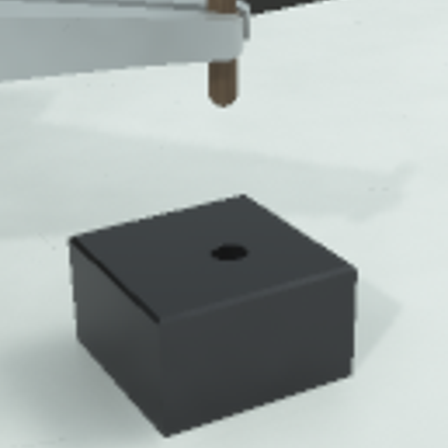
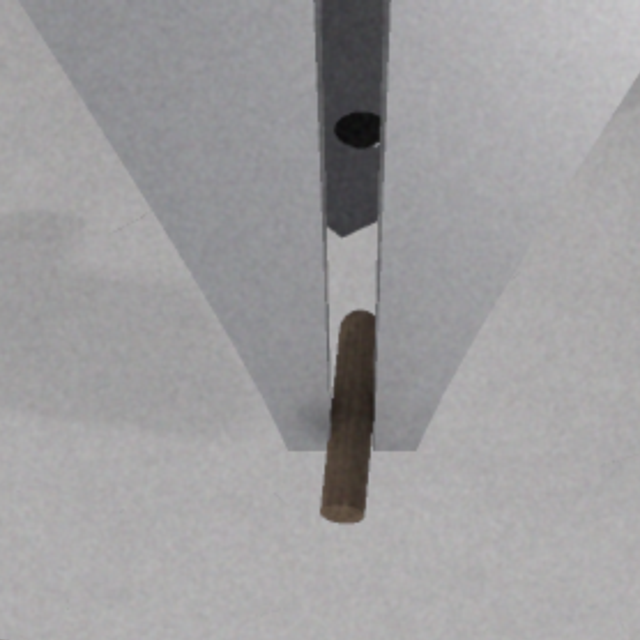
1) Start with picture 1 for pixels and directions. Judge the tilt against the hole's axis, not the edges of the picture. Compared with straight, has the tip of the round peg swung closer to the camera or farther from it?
farther

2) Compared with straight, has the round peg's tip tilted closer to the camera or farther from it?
Farther from the camera.

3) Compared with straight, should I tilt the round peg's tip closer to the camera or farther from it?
Closer to the camera.
